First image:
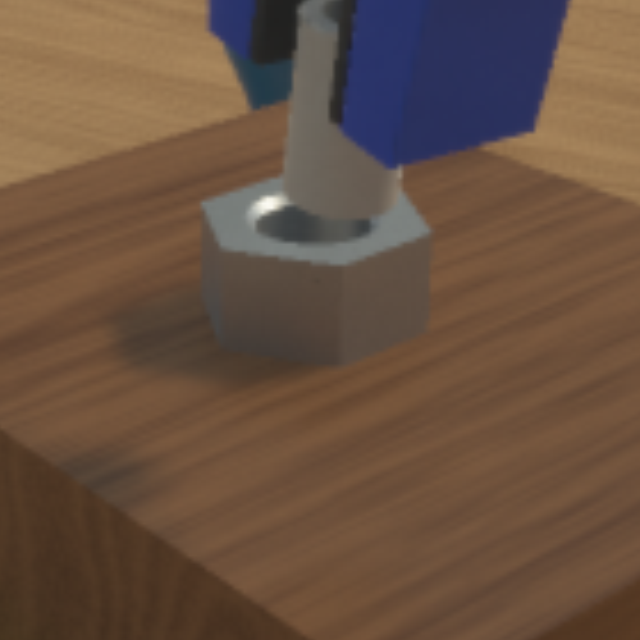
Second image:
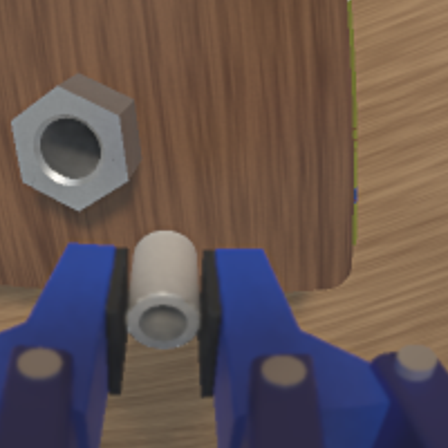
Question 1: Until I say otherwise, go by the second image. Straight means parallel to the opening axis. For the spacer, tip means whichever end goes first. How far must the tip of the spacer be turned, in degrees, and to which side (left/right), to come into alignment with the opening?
10 degrees, right
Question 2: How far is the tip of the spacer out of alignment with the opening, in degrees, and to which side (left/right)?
10 degrees, left
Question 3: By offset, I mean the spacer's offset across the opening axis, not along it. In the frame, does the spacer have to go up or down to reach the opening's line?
It has to go up in the frame.
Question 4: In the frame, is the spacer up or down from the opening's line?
It's down from the line in the frame.
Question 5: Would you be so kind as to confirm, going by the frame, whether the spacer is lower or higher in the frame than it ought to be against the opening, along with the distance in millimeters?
Lower, 13.5 mm
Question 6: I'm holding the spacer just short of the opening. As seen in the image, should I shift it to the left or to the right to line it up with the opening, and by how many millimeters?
To the left, 22.6 mm
